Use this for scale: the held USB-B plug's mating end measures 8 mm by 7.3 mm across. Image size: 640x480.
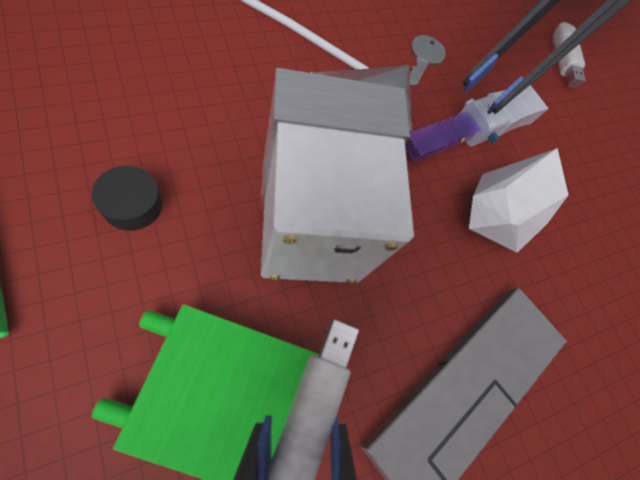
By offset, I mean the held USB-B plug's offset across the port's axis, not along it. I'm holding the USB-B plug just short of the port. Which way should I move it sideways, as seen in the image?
Right.

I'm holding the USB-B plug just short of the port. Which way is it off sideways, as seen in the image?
Left.

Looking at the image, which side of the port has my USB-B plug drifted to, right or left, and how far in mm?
Left, 1.6 mm

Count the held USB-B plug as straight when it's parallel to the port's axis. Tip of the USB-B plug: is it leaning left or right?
Right.

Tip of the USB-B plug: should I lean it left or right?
Left.

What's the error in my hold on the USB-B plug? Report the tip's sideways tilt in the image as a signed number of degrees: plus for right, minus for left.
21°
